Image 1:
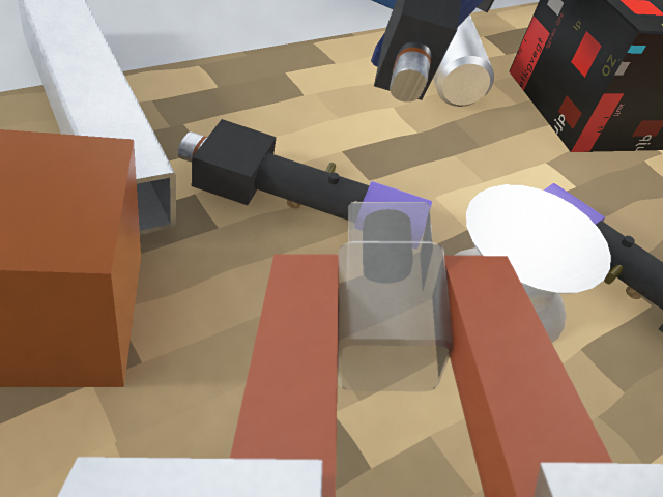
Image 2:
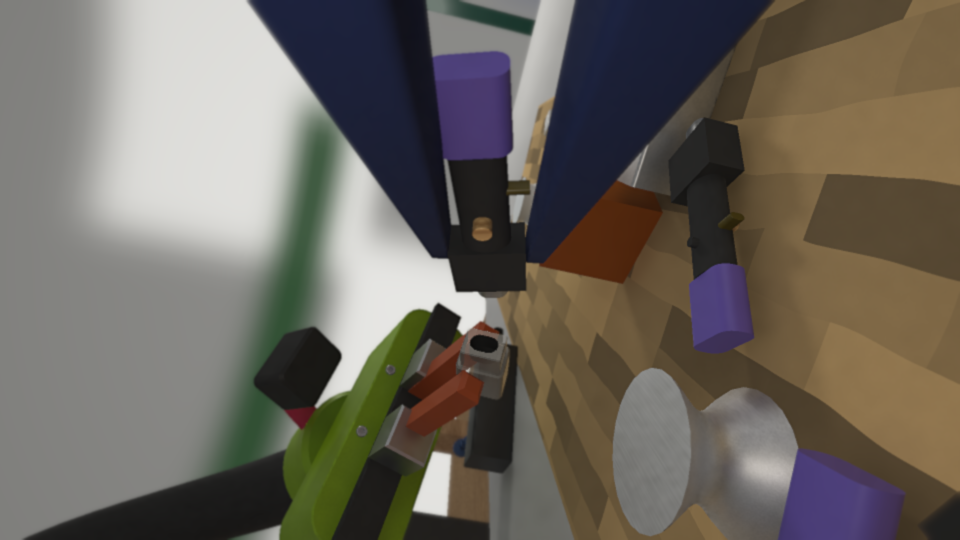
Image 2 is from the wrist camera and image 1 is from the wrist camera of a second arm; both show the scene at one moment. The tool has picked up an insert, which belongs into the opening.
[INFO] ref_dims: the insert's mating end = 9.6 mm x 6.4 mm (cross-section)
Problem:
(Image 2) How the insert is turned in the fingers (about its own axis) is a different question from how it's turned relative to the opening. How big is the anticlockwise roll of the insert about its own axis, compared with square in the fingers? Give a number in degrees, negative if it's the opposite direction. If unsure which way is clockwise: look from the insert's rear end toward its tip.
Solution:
+1

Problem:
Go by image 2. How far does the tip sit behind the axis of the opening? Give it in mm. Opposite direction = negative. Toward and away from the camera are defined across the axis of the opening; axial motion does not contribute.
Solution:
-6.1

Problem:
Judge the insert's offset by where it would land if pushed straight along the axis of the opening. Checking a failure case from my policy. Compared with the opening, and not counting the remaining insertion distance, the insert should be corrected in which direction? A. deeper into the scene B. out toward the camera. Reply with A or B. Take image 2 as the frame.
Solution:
A

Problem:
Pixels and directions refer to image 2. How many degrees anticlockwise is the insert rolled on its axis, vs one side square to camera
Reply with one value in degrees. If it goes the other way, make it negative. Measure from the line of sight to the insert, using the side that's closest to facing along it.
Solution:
-7

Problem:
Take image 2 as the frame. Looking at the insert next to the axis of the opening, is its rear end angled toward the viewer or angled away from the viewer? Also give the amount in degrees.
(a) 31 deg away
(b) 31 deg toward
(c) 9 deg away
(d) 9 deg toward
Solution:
d

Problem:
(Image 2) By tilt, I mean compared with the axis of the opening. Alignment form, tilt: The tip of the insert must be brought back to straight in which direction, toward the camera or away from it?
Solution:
The tip must be brought back 9° toward the camera.

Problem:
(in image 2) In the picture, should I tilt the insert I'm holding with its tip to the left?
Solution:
Yes

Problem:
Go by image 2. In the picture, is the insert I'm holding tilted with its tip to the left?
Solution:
No

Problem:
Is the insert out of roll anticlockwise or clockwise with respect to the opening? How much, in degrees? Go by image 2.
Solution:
anticlockwise, 13 deg

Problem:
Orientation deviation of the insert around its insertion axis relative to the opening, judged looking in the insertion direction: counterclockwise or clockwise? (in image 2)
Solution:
counterclockwise

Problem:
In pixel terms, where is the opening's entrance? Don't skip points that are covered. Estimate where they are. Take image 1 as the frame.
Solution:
(386, 228)

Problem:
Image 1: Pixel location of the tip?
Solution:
(407, 86)

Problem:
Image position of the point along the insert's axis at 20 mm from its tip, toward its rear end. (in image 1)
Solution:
(420, 15)

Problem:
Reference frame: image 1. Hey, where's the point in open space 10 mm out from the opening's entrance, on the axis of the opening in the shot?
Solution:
(384, 180)

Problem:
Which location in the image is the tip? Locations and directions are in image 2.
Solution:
(492, 289)

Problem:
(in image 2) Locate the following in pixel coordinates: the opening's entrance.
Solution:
(484, 343)

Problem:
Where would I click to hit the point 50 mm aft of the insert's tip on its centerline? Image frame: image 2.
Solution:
(478, 165)

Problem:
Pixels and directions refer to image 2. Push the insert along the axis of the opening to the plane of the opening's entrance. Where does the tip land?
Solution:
(488, 357)

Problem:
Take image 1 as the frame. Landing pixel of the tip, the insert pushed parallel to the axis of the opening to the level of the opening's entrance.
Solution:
(418, 239)
